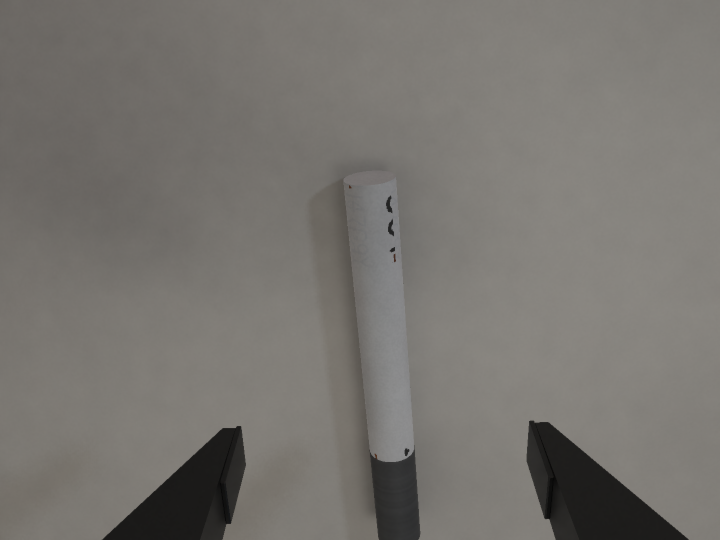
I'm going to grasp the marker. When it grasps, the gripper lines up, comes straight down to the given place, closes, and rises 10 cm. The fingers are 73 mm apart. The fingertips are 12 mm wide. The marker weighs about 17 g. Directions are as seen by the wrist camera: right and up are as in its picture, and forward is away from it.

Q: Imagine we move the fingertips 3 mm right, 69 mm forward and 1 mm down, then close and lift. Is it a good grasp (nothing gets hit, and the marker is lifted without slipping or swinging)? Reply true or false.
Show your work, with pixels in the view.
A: Open fingertips: (284, 399) and (488, 395)
Their height above the table: 2 mm
Way in: clear.
The fingers overlap it by 14 mm from their tips.
Width at the pads: 15 mm
Once gripped, the pads press on it head-on.
Weight: about 17 g
Center of mass: (386, 376), 13 mm horizontally from the middle of where it's gripped
The pads can hold that.
Answer: true

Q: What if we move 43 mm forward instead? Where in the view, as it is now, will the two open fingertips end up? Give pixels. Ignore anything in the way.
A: (266, 410) and (494, 406)
